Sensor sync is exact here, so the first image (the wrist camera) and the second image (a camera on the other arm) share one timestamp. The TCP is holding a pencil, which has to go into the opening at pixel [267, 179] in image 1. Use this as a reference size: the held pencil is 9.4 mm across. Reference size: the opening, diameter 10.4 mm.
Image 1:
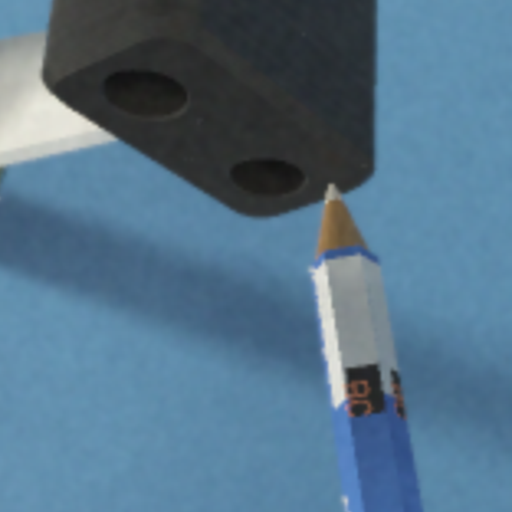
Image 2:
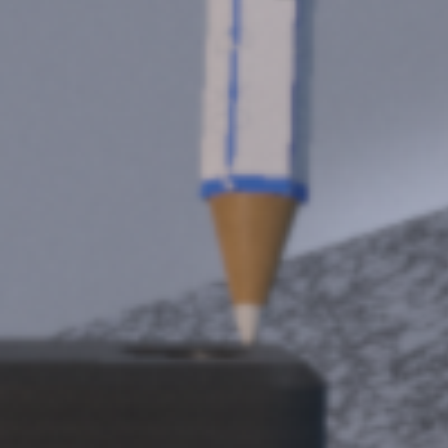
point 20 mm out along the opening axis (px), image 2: (189, 107)
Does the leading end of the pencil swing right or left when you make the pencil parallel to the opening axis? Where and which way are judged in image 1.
right
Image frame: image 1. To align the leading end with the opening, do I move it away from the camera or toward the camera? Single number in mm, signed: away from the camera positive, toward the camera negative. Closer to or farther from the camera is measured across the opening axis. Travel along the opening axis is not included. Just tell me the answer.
-0.5
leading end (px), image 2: (248, 343)
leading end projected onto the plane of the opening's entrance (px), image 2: (248, 346)
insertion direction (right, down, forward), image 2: [-0.01, 1.00, 0.01]
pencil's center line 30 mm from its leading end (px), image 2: (261, 6)
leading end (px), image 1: (331, 186)
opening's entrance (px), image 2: (185, 351)
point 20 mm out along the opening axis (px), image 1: (260, 310)
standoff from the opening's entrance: 0.2 mm
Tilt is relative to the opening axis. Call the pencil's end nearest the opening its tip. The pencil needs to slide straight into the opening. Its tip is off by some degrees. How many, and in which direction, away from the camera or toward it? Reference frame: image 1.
4 degrees, away from the camera.
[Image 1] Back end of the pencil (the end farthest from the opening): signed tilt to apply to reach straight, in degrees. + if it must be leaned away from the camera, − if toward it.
4°
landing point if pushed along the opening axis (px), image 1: (331, 184)
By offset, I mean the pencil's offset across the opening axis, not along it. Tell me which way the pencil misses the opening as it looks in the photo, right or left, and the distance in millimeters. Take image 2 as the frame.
Right, 5.2 millimeters
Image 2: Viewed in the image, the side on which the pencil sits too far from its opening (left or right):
Right
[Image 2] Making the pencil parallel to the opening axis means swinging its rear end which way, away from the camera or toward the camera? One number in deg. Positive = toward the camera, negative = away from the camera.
10
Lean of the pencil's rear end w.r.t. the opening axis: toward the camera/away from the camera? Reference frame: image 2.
away
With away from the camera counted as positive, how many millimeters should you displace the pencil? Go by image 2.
-7.3 mm
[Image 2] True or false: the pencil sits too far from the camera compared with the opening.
True
